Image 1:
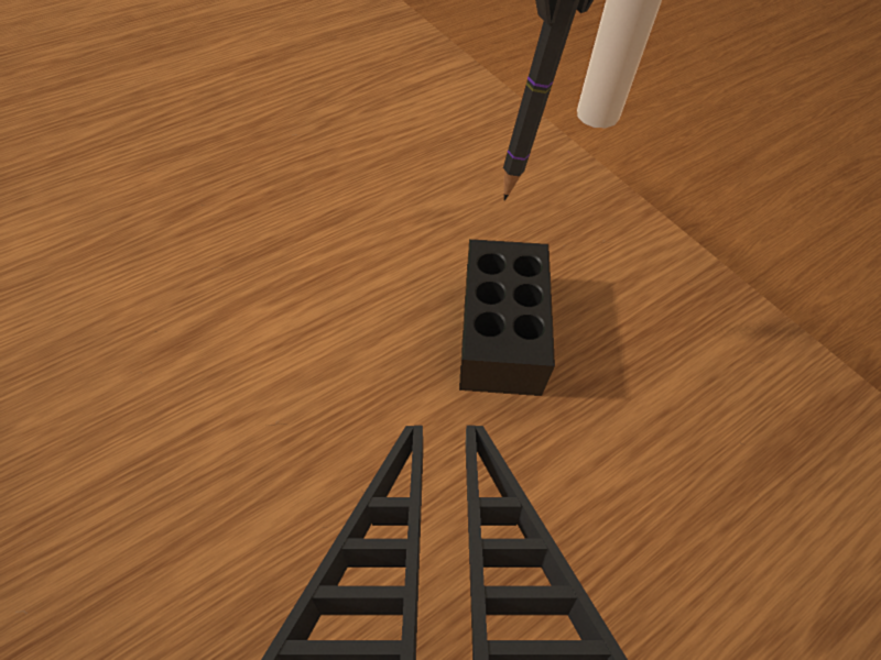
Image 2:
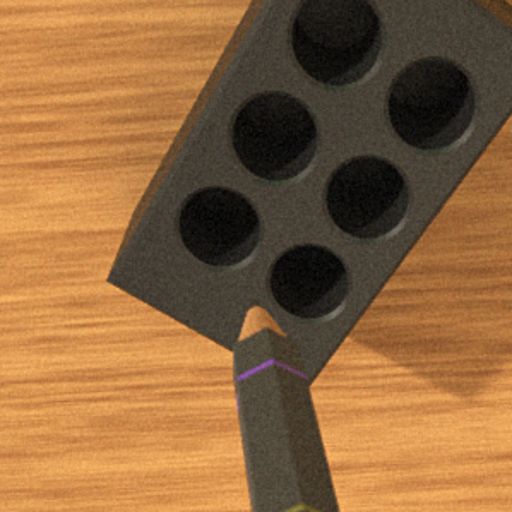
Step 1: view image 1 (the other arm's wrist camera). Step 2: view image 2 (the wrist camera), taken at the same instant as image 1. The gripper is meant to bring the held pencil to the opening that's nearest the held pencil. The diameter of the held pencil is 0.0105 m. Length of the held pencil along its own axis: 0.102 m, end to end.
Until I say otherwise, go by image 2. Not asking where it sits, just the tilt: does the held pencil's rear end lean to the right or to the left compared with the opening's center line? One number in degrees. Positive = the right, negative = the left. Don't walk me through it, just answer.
8
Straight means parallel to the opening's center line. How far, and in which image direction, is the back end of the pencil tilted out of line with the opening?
8° to the right
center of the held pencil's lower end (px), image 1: (504, 199)
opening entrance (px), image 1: (490, 291)
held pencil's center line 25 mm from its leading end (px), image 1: (517, 157)
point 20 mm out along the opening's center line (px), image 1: (493, 272)
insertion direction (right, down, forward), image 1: [-0.01, 0.52, 0.85]
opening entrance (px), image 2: (274, 140)
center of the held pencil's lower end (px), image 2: (254, 302)
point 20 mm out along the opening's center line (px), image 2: (270, 172)
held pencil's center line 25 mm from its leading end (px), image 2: (270, 385)
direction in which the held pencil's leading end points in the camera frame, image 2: [-0.16, -0.61, 0.78]
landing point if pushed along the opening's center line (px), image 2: (274, 140)
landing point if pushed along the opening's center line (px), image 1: (490, 291)
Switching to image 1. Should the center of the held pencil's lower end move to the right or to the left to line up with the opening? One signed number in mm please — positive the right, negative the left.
0.0
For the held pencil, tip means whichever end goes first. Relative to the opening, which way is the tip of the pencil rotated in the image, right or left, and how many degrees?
Left, 6 degrees
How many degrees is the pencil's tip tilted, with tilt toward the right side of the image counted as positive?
-6°
